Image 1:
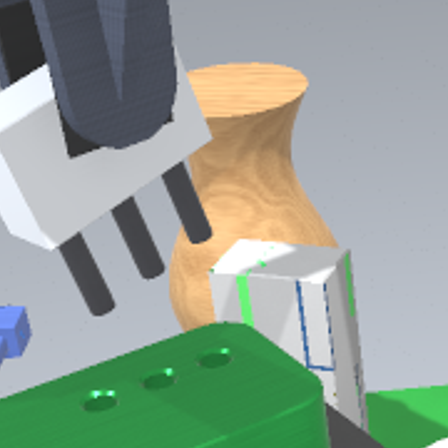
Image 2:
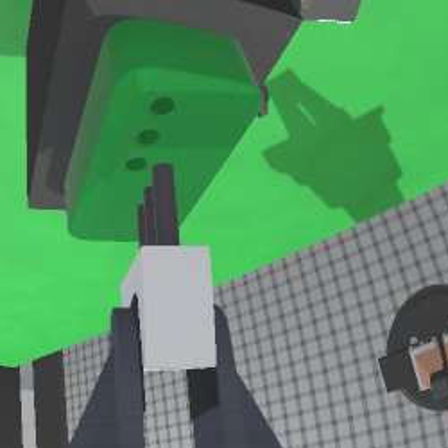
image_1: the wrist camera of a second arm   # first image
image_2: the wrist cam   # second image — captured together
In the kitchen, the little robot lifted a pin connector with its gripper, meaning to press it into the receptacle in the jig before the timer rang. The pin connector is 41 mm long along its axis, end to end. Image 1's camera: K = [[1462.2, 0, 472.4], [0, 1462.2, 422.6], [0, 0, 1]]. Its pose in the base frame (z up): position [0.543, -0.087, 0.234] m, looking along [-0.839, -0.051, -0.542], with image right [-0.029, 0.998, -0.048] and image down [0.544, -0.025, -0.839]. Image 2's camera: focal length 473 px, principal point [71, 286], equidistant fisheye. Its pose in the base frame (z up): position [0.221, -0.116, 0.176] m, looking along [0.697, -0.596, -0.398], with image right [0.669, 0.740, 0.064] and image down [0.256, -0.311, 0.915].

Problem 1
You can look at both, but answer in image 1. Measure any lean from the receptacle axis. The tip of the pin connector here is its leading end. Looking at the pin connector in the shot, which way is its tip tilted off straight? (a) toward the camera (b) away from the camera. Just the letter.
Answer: b

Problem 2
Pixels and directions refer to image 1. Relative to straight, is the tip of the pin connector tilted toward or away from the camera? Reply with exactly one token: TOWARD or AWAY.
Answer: AWAY

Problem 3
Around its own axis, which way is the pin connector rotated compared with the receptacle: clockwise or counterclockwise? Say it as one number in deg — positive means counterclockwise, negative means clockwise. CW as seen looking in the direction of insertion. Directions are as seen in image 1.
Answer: 10

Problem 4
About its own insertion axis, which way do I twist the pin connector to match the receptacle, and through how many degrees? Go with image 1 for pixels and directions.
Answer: Clockwise, through 10 degrees.

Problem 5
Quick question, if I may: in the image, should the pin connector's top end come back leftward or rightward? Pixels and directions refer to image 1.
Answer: It should come back 12° rightward.

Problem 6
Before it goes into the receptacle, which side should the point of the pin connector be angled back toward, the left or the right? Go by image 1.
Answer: It should be angled back toward the left.

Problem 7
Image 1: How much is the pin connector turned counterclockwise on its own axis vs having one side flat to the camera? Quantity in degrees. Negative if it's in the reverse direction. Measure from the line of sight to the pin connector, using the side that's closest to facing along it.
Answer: 25

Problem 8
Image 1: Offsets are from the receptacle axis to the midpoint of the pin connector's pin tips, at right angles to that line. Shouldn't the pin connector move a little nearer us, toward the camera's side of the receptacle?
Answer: Yes

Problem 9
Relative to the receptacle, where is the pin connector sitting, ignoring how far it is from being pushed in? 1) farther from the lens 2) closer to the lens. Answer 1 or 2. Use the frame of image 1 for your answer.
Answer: 1

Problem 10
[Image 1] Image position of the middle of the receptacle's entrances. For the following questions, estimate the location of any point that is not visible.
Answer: [158, 378]

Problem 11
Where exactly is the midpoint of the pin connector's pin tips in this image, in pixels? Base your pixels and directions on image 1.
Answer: [153, 271]

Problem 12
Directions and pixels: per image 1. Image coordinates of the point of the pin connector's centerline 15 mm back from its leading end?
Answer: [121, 204]

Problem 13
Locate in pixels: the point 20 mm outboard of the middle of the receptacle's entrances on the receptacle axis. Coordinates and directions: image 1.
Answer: [140, 284]

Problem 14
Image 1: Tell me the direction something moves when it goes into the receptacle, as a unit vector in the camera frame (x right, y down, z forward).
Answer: [0.05, 0.84, 0.54]

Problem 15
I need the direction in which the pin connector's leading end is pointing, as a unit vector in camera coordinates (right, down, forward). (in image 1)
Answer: [0.24, 0.74, 0.63]

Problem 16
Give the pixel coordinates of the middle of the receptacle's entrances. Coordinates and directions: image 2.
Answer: [148, 139]

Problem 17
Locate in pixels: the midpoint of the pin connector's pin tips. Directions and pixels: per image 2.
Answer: [153, 189]

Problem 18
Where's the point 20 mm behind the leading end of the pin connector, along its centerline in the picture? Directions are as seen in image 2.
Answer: [158, 273]

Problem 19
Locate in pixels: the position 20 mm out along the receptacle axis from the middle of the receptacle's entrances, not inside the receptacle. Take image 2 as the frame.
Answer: [161, 201]

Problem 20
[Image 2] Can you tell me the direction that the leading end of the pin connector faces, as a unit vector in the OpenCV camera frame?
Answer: [-0.01, -0.98, 0.19]

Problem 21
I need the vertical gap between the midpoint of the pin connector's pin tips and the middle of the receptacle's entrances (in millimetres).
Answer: 19.9 mm

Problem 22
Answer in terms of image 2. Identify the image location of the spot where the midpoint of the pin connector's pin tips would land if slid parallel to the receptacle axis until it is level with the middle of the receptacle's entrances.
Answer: [141, 126]

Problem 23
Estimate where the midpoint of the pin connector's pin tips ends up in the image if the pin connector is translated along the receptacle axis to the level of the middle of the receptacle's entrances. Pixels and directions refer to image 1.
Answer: [170, 364]
